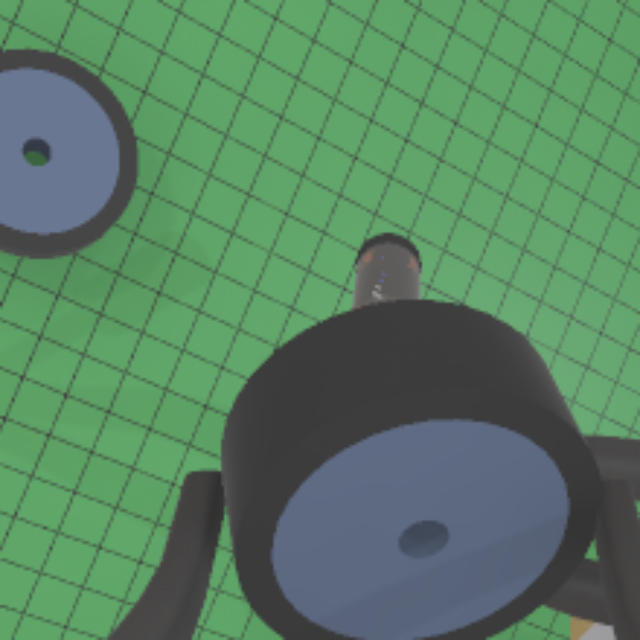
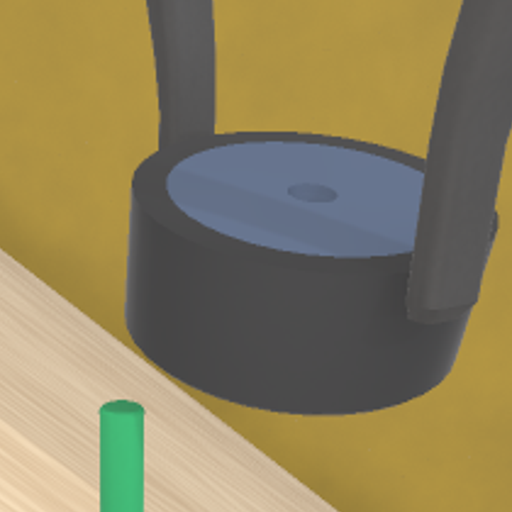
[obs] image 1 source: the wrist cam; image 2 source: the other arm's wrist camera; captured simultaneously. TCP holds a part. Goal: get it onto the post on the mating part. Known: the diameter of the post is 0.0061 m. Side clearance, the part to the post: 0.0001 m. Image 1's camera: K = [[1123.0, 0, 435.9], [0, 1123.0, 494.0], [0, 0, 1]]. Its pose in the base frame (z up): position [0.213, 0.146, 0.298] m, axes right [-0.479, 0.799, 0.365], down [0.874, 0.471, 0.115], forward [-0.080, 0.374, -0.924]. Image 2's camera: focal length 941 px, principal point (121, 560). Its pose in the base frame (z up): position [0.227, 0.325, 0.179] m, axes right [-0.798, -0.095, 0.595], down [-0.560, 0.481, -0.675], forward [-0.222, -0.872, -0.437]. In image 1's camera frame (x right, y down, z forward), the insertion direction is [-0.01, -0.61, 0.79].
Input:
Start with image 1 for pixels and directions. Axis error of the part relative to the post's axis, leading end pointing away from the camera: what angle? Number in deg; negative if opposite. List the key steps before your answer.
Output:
Leading end at (392, 443)
10 mm back along its center line: (408, 493)
If it were straight, that would be at (390, 489)
The difference has a component of 4.2 px farther from the camera
At about 6.27 px/mm, that's 4.2 / 6.27 = 0.7 mm
Its tail end leans asin(0.7 / 10) = 4° that way, so its leading end points closer to the camera
So: -4

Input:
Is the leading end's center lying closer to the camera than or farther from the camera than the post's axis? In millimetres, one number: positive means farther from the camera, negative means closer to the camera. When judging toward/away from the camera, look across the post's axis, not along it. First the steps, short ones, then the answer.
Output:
Image 1: leading end at (392, 443), post at (372, 544)
Image 2: leading end at (287, 327), post at (121, 406)
Let g be the gap along the axis, d the offset away from image 1's camera, and s the offset to the right in image 1
s ≈ 2.2 mm
In image 1 it looks -13.5 mm out along the axis: 0.65 g + 0.76 d - 0.01 s = -13.5
In image 2 it looks 10.9 mm out along the axis: 0.94 g - 0.16 d - 0.3 s = 10.9
Solving: g = 8.1 mm, d = -24.7 mm
So: -24.7

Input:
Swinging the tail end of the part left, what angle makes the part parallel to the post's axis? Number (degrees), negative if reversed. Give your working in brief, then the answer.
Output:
Leading end at (392, 443)
10 mm back along its center line: (408, 493)
If it were straight, that would be at (390, 489)
The difference has a component of 18.2 px right
At about 7.94 px/mm, that's 18.2 / 7.94 = 2.3 mm
Its tail end leans asin(2.3 / 10) = 13° that way, so its leading end points left
So: 13
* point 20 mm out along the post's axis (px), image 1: (366, 638)
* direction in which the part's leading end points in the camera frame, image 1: [-0.23, -0.66, 0.71]
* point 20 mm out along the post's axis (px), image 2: (121, 251)
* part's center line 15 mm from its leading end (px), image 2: (307, 220)
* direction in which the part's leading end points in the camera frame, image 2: [-0.05, 0.74, 0.67]
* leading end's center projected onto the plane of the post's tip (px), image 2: (282, 383)
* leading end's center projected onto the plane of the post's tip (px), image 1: (394, 409)
